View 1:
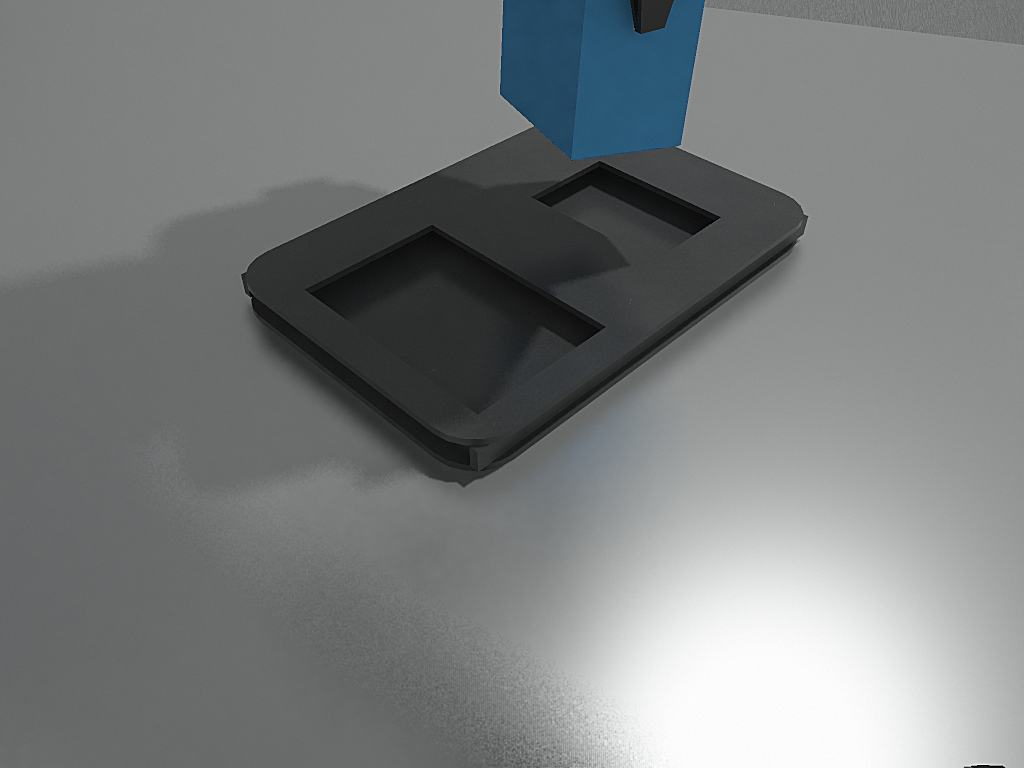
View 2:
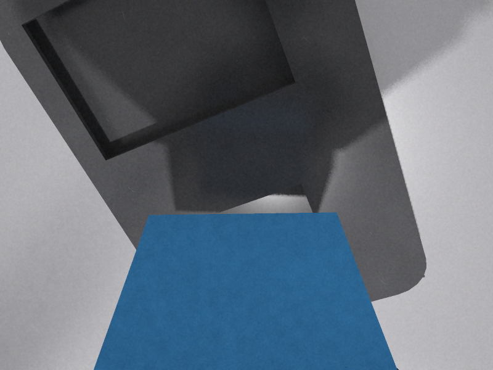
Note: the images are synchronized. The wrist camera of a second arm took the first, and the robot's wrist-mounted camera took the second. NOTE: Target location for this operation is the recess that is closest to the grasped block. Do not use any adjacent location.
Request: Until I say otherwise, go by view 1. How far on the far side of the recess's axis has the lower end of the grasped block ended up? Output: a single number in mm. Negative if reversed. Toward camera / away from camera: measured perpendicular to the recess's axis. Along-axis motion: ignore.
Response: -11.2
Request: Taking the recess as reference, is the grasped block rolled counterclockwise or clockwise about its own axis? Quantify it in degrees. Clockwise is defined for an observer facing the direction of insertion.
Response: clockwise, 23°
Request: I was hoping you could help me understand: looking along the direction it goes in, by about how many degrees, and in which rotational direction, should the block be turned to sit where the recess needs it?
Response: 23° counterclockwise
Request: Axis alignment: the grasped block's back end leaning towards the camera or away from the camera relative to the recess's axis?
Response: away
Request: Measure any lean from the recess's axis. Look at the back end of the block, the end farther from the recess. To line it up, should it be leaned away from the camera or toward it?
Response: Toward it
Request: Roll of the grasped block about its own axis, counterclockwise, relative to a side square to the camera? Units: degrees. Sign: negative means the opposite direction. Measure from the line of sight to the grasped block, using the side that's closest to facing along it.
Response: +29
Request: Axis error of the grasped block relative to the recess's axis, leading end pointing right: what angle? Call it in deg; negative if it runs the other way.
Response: -1
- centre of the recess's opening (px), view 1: (624, 207)
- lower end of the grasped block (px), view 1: (585, 120)
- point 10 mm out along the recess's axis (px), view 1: (627, 181)
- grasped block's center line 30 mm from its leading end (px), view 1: (595, 21)
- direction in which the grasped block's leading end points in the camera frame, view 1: [-0.04, 0.79, 0.61]
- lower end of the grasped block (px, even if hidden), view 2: (243, 260)
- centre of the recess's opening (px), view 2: (253, 242)
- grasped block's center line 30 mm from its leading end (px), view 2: (244, 342)
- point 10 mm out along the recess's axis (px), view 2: (253, 257)
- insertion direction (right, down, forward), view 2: [0.05, -0.45, 0.89]
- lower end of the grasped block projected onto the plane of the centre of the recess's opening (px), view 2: (248, 203)
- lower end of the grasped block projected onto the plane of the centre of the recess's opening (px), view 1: (578, 220)
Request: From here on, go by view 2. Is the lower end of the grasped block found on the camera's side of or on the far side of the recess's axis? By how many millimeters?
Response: camera's side, 18.8 mm
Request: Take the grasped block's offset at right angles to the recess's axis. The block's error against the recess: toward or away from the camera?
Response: Toward
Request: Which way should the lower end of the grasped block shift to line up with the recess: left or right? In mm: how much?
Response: right, 3.2 mm
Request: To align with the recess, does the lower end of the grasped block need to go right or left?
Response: right
